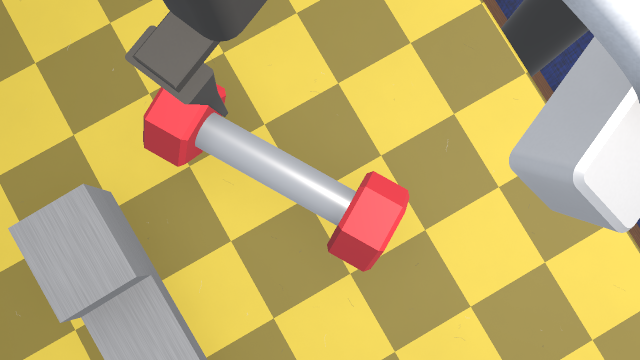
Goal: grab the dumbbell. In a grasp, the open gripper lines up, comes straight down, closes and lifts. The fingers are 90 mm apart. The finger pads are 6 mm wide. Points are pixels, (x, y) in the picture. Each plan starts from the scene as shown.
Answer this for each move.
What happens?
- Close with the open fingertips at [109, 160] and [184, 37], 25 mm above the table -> The fingers miss it, and close on air.
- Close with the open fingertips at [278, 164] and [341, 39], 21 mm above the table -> A finger hits the dumbbell on the way in.
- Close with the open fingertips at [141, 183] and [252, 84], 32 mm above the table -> It slips out of the fingers as they lift.
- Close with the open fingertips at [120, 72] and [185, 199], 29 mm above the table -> It slips out as the fingers close.
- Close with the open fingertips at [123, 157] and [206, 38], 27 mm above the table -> A finger catches its edge, and pushes it aside.
